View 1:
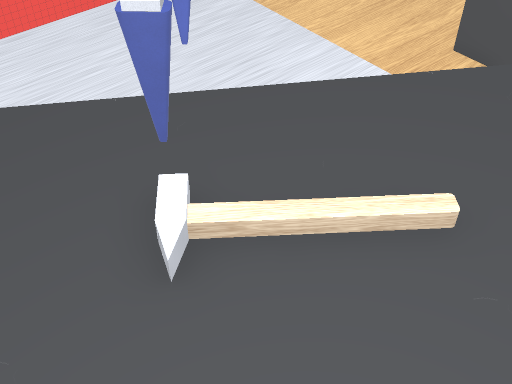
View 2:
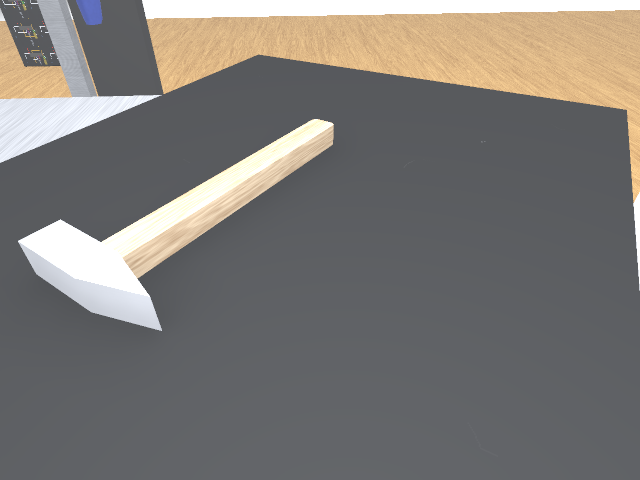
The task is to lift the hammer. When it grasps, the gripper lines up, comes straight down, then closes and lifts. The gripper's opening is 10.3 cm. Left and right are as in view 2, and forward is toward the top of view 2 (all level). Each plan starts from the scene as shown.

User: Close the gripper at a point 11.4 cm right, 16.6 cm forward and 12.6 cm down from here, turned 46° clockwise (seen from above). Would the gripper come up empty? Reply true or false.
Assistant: true

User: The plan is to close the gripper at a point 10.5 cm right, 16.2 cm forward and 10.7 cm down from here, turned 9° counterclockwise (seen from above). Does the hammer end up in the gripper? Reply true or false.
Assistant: false

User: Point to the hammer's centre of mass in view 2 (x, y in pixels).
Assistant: (113, 256)

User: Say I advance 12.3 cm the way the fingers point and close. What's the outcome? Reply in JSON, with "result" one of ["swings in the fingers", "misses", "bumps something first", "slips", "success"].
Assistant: {"result": "success"}

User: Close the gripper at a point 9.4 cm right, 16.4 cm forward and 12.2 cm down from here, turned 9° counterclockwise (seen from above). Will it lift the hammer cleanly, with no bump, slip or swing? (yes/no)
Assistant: no

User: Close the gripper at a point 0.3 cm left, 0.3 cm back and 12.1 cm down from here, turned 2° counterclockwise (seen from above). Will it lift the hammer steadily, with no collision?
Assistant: Yes.

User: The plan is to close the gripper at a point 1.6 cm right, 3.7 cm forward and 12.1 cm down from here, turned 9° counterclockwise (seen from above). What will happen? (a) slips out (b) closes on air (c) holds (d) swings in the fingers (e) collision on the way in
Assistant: c
